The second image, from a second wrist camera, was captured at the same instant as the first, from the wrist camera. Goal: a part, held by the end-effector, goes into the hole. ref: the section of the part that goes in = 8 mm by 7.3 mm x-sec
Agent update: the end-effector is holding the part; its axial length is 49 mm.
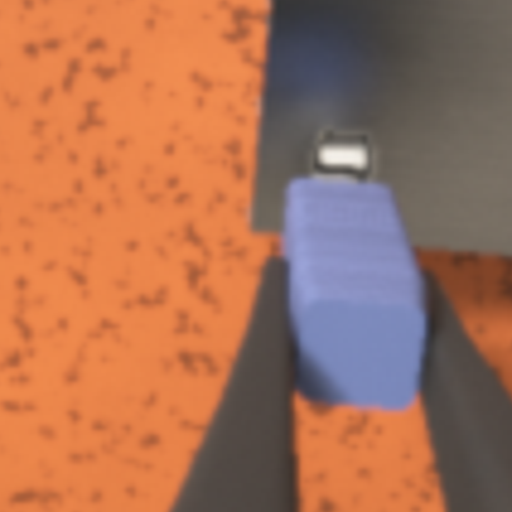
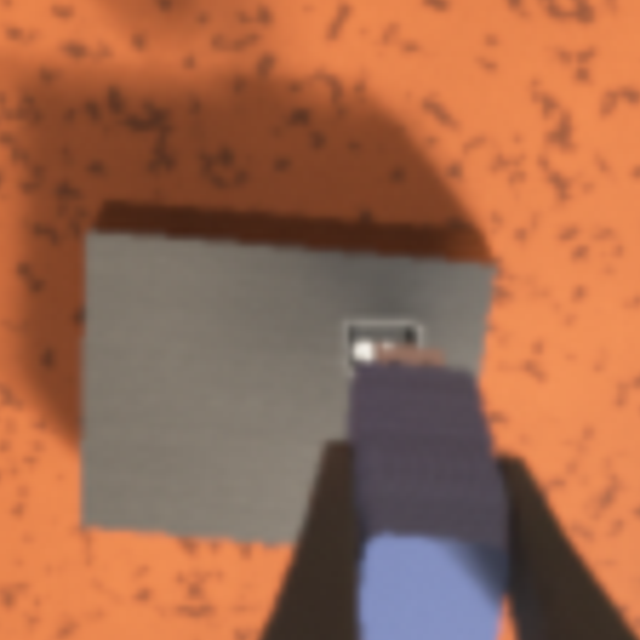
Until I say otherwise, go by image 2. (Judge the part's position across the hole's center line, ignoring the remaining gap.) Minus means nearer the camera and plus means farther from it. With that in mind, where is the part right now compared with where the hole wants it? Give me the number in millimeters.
-2 mm

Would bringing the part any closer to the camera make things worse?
Yes
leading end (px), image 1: (332, 199)
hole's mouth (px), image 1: (343, 158)
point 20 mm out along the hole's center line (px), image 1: (352, 201)
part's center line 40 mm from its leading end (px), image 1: (353, 316)
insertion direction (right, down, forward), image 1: [0.06, -0.30, 0.95]
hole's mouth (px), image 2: (381, 354)
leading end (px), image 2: (404, 374)
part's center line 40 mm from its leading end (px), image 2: (425, 544)
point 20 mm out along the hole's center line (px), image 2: (387, 419)
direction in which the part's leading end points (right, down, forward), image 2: [0.06, -0.37, 0.93]
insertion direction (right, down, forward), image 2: [0.06, -0.37, 0.93]
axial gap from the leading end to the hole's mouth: 0.012 m
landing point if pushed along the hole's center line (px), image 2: (399, 337)
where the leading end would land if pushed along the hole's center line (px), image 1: (327, 173)
